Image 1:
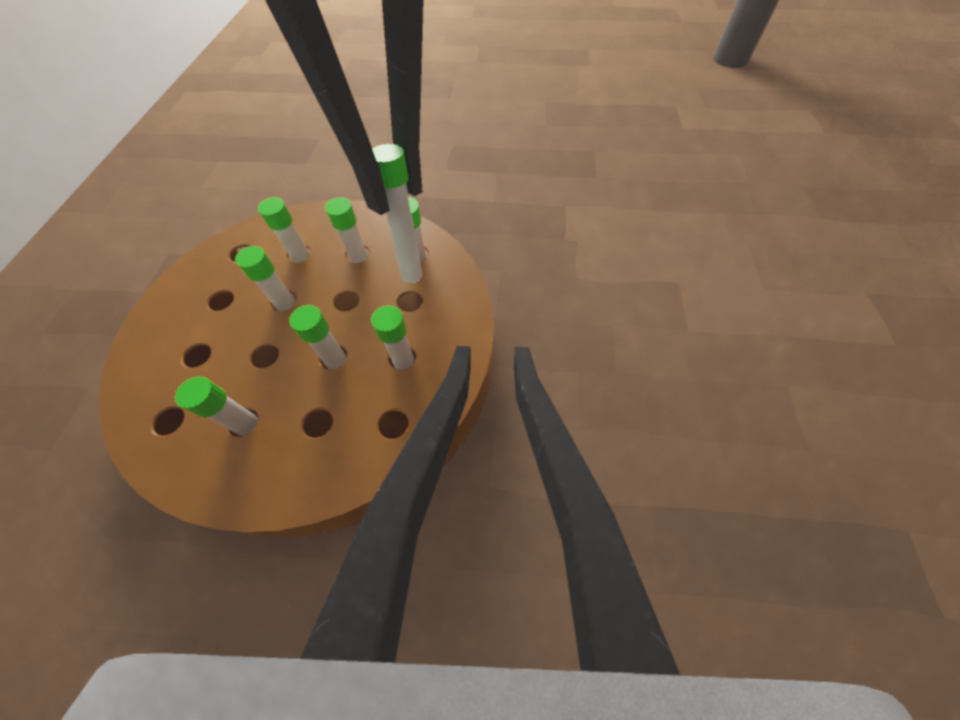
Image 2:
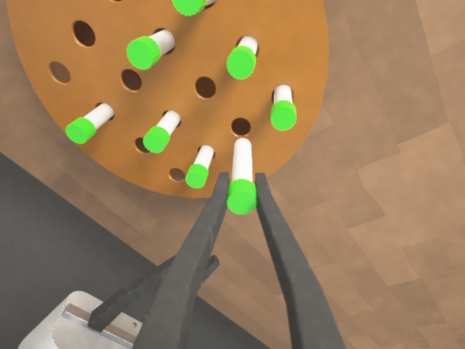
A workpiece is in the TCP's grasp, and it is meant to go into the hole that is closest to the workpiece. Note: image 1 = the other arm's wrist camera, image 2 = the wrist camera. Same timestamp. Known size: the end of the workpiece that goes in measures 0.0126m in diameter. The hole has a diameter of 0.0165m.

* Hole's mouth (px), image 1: [409, 301]
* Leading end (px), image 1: [412, 276]
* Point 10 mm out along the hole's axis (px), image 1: [406, 291]
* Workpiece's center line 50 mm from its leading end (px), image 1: [395, 198]
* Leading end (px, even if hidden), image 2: [242, 145]
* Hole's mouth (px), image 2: [240, 127]
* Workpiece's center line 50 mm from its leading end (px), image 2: [242, 180]
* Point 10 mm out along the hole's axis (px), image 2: [239, 133]
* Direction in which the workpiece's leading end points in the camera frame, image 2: [0.04, -0.54, 0.84]
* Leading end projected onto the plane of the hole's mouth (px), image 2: [245, 131]
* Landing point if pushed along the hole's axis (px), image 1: [418, 300]

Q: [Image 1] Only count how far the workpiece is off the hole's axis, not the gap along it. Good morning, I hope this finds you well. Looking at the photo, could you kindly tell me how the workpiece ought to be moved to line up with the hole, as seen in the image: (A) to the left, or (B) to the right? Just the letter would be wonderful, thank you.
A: A

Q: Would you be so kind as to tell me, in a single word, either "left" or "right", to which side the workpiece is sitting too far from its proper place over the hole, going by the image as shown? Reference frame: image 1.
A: right

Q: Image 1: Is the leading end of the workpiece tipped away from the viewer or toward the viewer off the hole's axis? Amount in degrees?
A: Toward, 7°

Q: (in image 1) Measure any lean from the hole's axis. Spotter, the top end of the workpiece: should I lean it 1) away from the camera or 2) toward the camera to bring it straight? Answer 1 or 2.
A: 2

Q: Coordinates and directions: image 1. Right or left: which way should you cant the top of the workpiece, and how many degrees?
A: Left, 2 degrees

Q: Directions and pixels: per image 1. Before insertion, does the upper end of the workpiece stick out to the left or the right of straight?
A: right

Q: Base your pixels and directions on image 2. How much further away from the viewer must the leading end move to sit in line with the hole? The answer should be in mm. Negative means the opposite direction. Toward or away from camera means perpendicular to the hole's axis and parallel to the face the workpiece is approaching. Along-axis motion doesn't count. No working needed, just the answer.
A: -2.6

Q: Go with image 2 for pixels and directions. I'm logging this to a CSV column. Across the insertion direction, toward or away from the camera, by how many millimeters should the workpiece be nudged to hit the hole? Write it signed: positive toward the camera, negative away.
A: 2.6

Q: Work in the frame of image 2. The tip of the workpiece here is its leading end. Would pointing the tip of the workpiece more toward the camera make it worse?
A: No

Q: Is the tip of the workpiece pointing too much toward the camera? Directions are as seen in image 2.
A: No
